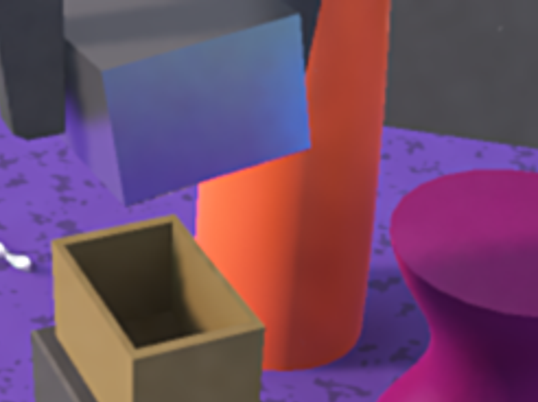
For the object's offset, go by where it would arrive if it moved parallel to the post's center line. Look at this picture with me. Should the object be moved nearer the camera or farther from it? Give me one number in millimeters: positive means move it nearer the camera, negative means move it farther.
+7 mm
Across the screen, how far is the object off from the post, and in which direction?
1 mm to the right
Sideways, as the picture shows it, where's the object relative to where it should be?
Too far right
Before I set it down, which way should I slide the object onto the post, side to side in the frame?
Left
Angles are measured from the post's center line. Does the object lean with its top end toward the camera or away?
away
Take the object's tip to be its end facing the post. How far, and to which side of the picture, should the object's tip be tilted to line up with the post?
9° to the left
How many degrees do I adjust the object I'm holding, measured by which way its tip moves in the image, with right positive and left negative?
-9°
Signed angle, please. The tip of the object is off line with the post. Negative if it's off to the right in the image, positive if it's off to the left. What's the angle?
-9°
